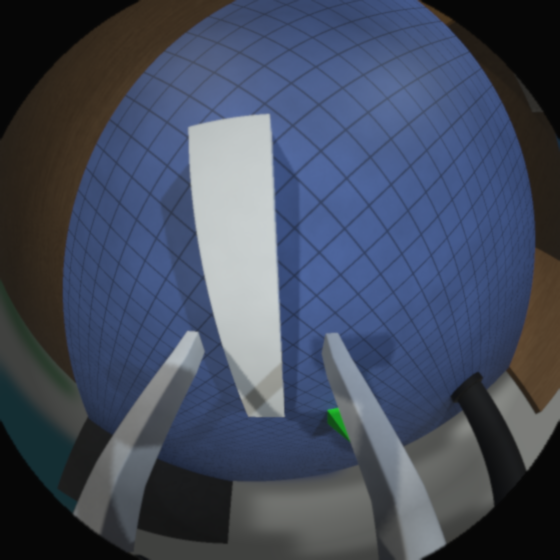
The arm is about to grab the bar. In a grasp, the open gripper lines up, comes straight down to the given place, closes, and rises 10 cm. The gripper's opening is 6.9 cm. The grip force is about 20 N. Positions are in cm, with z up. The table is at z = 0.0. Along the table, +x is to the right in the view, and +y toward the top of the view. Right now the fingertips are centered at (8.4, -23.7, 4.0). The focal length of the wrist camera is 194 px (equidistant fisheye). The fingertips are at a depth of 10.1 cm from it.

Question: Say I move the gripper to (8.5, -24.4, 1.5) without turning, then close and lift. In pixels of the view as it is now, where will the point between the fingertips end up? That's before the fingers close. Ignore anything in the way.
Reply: (266, 325)

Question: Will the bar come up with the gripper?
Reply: Yes.

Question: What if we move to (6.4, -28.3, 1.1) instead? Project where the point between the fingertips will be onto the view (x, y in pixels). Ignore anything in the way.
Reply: (242, 358)
